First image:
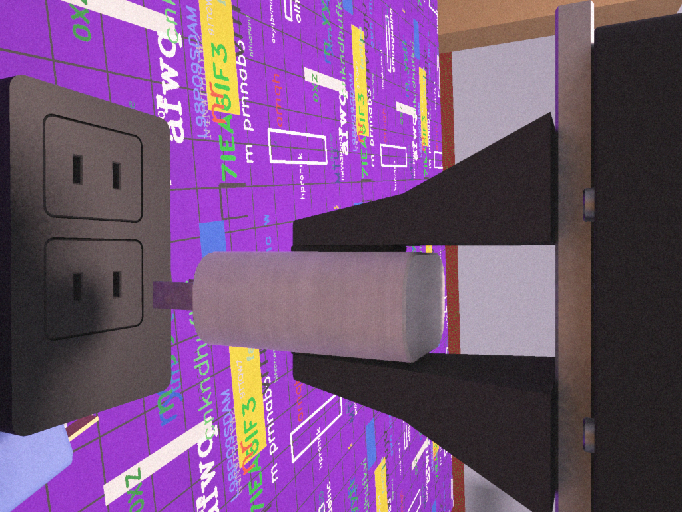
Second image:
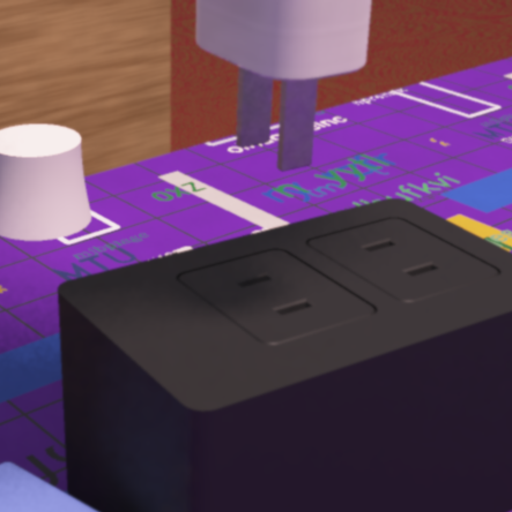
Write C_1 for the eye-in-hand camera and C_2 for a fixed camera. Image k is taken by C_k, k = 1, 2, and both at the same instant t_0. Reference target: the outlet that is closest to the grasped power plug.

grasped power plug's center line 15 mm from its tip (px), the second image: [277, 73]
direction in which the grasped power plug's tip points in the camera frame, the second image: [-0.01, 0.87, 0.49]
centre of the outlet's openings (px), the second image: [274, 292]
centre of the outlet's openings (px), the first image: [98, 285]
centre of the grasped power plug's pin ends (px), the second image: [273, 156]
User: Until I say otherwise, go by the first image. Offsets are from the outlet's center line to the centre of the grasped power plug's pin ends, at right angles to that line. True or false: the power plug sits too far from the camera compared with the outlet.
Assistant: False
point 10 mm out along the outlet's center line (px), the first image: [125, 286]
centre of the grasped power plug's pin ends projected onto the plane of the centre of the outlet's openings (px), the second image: [266, 292]
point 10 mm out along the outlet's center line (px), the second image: [276, 244]
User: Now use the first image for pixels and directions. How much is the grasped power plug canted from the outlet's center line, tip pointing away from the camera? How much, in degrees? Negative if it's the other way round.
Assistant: -1
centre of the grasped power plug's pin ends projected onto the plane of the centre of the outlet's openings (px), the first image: [95, 289]
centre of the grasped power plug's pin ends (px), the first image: [172, 292]
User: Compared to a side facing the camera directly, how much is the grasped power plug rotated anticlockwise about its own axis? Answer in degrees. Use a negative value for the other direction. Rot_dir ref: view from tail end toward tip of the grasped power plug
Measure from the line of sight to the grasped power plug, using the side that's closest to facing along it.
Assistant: 5
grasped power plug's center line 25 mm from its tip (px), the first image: [257, 296]
